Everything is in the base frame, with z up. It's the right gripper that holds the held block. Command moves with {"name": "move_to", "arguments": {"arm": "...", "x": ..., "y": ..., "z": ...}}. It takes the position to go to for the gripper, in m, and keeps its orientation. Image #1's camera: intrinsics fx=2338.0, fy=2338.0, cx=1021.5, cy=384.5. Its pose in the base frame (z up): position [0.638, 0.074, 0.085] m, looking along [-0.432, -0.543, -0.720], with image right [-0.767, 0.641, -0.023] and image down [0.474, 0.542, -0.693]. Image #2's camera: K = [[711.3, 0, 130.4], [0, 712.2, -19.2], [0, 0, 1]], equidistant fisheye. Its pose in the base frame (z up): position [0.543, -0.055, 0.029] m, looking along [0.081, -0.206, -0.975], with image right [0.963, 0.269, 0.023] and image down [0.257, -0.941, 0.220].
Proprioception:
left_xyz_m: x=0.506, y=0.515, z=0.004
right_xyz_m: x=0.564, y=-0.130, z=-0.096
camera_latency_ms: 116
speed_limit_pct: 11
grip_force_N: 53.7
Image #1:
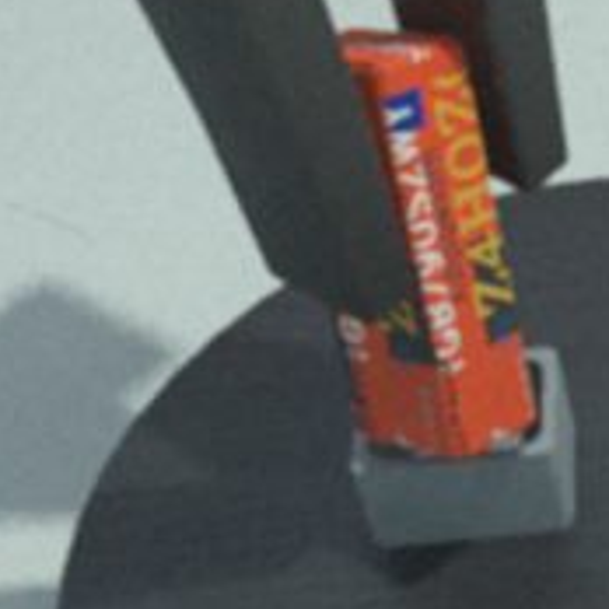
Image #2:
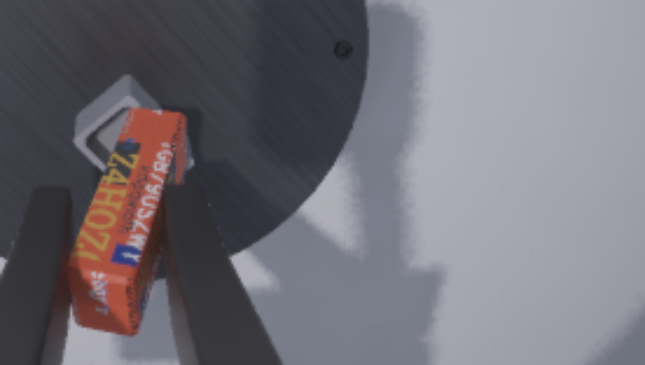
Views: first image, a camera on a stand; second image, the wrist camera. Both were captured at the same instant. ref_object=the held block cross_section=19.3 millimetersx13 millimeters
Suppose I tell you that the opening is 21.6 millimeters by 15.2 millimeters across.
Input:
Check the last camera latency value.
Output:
116 ms
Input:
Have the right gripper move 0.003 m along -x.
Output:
{"name": "move_to", "arguments": {"arm": "right", "x": 0.561, "y": -0.130, "z": -0.096}}
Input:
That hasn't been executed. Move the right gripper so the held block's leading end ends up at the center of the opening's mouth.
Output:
{"name": "move_to", "arguments": {"arm": "right", "x": 0.560, "y": -0.137, "z": -0.100}}
